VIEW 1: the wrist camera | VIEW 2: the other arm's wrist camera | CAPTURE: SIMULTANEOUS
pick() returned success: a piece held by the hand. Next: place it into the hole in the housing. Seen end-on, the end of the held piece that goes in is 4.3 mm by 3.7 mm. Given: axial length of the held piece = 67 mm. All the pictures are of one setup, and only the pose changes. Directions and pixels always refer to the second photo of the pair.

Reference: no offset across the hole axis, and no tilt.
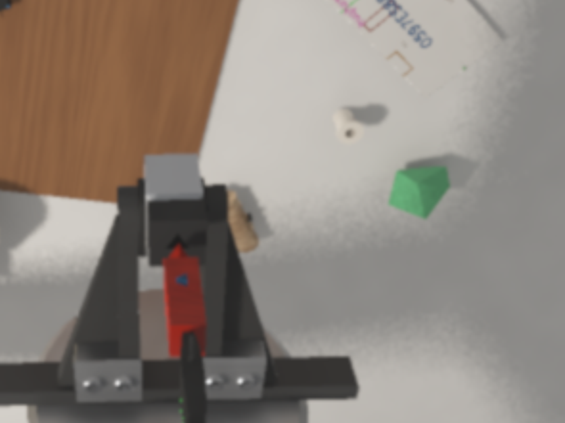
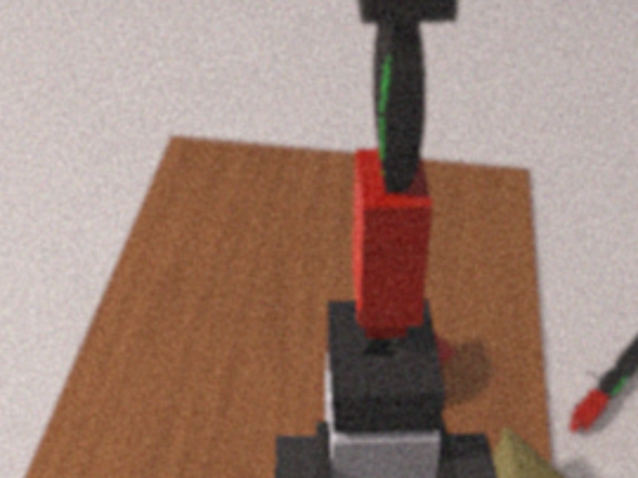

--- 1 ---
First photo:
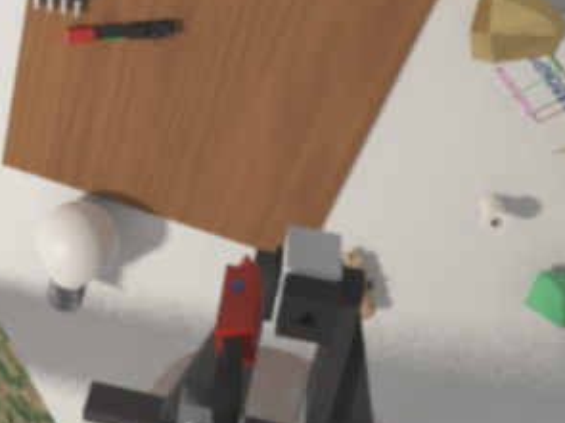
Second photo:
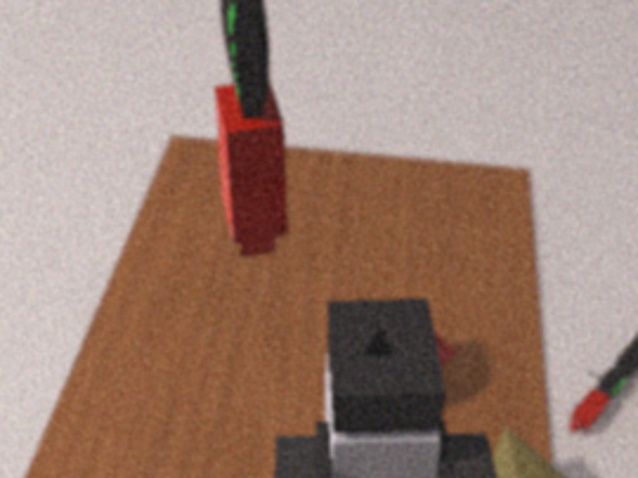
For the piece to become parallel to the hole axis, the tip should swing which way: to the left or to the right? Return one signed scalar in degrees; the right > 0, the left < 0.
0

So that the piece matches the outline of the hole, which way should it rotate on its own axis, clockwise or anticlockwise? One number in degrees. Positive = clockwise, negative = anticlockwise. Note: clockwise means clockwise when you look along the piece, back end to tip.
11

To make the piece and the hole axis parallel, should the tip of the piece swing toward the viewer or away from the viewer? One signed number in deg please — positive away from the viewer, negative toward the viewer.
0

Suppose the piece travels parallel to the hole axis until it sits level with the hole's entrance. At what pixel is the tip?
(256, 253)

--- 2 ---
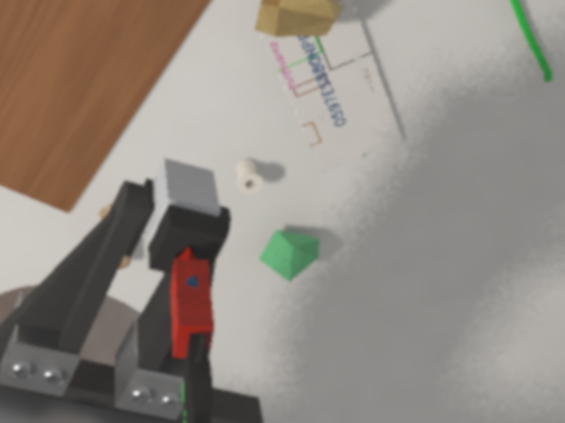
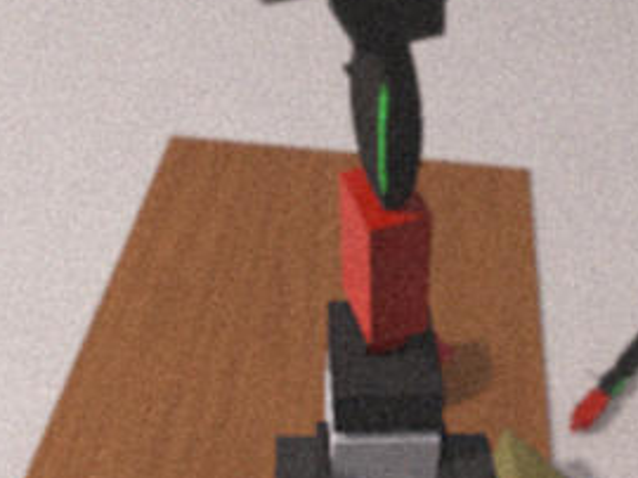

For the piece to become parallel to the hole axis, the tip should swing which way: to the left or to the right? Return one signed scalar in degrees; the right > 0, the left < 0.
-2

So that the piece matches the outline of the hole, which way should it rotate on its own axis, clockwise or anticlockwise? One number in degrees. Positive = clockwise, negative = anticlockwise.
16

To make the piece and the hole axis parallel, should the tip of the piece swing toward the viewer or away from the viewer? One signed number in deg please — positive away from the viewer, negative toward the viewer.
0

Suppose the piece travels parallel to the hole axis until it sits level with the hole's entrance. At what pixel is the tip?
(383, 343)

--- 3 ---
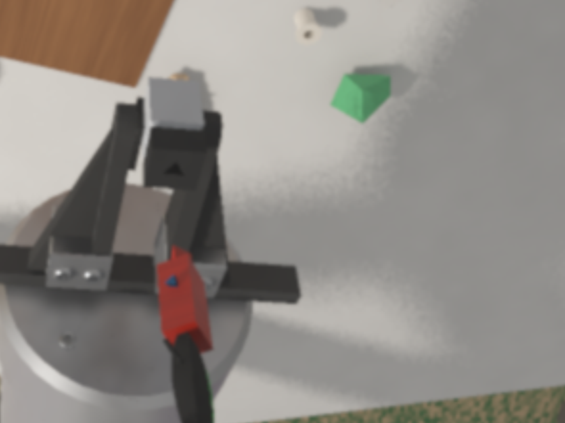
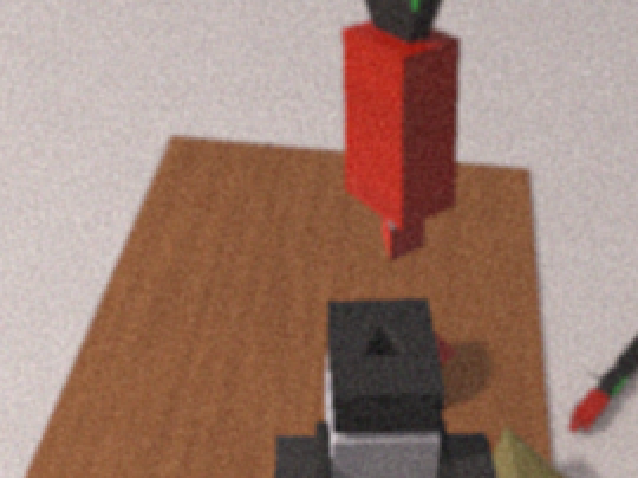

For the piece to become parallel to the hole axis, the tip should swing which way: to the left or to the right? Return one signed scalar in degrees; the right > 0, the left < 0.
-3

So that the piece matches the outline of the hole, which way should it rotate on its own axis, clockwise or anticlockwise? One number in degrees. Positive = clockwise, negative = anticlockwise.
32

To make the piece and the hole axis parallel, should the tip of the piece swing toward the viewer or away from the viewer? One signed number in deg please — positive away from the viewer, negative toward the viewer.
11

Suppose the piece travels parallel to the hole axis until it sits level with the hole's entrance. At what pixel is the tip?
(391, 372)

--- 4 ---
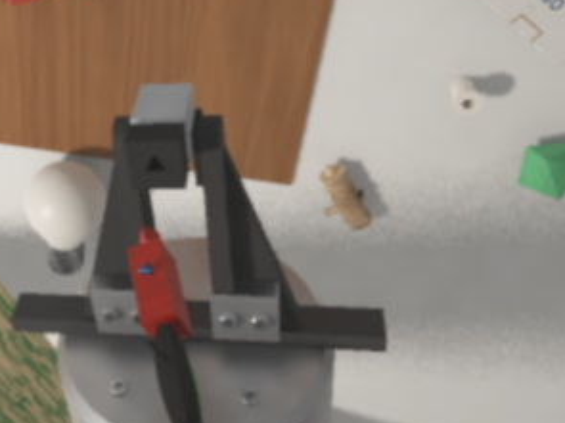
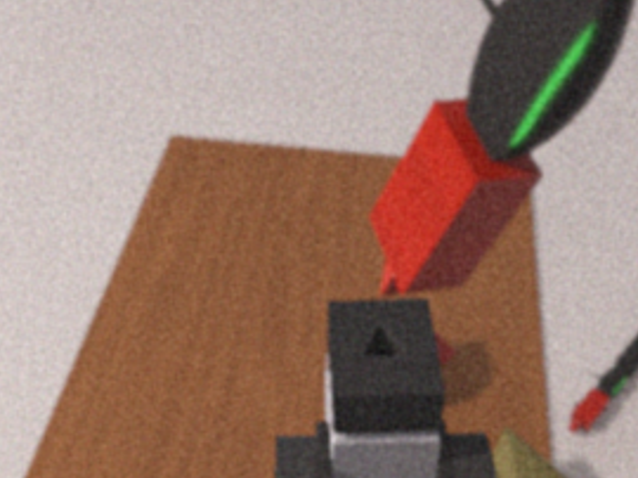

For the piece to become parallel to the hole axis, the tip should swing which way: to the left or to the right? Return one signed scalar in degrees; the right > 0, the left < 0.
18

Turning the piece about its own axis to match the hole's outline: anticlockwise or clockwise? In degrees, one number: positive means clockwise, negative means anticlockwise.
18

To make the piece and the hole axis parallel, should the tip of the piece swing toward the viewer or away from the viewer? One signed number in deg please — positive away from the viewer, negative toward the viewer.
-7

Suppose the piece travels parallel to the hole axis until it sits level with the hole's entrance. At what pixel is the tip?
(387, 381)
